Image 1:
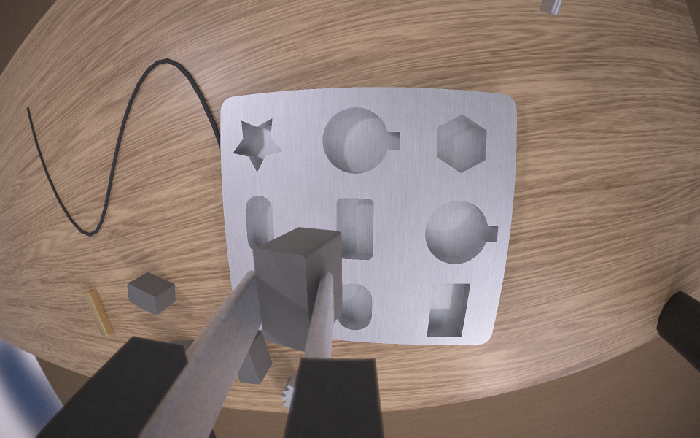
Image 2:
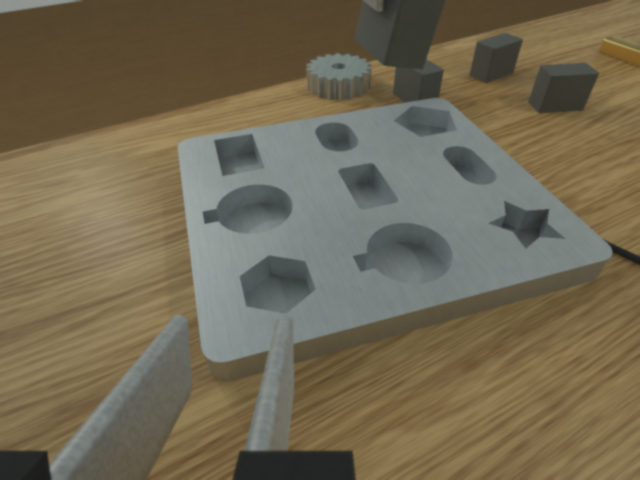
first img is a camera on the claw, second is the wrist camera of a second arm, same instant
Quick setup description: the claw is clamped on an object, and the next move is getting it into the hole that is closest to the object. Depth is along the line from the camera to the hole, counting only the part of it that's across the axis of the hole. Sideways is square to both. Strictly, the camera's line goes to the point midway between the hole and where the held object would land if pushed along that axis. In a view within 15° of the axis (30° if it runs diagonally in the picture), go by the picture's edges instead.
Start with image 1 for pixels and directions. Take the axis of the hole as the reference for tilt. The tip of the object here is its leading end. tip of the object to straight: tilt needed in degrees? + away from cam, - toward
+6.7°

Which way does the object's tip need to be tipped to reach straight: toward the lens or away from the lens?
Away from the lens, by 6.7°.

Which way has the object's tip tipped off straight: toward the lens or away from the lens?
Toward the lens, by 6.7°.

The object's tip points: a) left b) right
b

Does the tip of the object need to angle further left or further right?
Further left

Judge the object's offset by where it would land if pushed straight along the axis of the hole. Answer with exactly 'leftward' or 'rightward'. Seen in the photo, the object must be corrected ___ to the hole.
rightward
